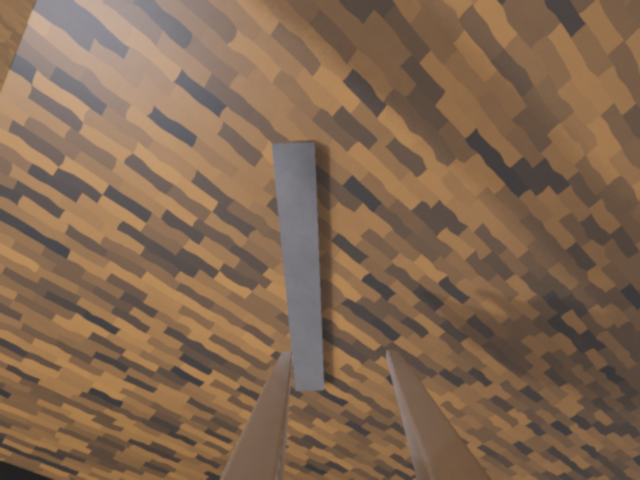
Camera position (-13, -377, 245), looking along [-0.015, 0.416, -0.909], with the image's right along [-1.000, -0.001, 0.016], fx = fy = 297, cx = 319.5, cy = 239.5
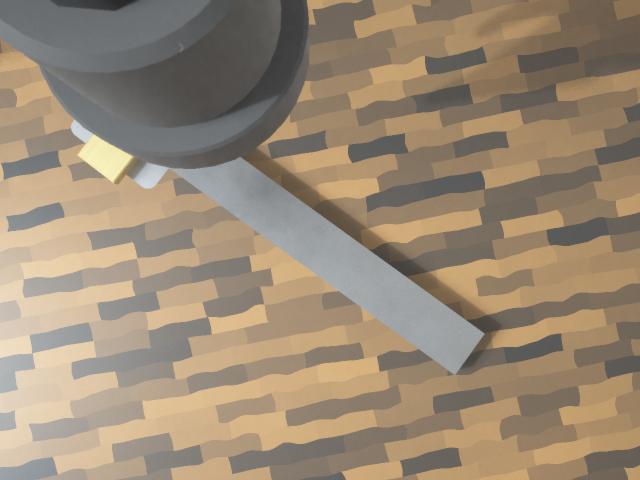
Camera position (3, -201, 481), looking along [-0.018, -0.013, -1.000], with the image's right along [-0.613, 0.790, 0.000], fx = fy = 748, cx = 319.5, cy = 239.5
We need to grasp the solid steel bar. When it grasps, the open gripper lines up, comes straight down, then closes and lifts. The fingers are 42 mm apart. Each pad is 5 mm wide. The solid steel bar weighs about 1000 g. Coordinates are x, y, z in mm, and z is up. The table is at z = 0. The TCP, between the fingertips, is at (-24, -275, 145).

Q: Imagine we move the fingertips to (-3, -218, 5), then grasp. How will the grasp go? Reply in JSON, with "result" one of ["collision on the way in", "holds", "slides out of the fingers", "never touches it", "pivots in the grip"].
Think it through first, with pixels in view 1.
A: Open fingertips: (283, 287) and (327, 286)
Their height above the table: 5 mm
Way in: clear.
The fingers overlap it by 12 mm from their tips.
Width at the pads: 31 mm
Once gripped, the pads press on it head-on.
Weight: about 1000 g
Center of mass: (303, 286), 3 mm horizontally from the middle of where it's gripped
The pads can hold that.
Answer: {"result": "holds"}
